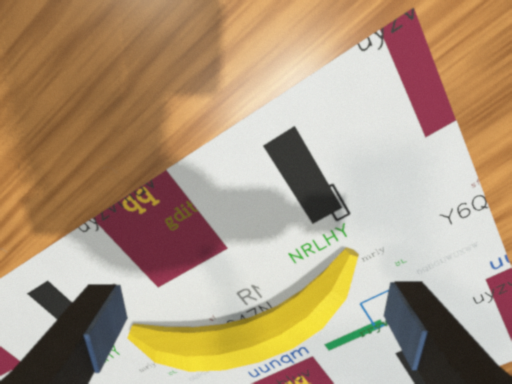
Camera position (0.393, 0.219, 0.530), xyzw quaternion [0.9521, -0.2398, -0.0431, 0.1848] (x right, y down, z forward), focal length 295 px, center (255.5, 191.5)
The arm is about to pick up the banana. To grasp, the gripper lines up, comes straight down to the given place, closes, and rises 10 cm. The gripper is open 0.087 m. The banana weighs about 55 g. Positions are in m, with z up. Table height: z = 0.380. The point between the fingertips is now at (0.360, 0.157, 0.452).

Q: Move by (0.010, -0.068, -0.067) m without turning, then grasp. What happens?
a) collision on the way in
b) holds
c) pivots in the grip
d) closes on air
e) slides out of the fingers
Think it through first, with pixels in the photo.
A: Open fingertips: (250, 294) and (392, 293)
Their height above the table: 0.005 m
Way in: clear.
The fingers overlap it by 0.018 m from their tips.
Width at the pads: 0.032 m
Once gripped, the pads press on it about 5° from head-on.
Weight: about 55 g
Center of mass: (250, 329), 0.044 m horizontally from the middle of where it's gripped
The pads can hold that.
Answer: b

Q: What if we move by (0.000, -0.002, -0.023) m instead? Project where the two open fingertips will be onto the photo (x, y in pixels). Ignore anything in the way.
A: (150, 263) and (364, 262)

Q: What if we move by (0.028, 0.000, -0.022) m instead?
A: (207, 231) and (432, 230)

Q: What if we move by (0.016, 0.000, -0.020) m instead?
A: (180, 248) and (404, 246)

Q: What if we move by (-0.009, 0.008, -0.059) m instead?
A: (147, 214) and (317, 212)

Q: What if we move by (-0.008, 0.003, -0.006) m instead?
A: (107, 291) and (353, 289)

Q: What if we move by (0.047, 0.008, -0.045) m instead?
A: (242, 172) and (440, 171)
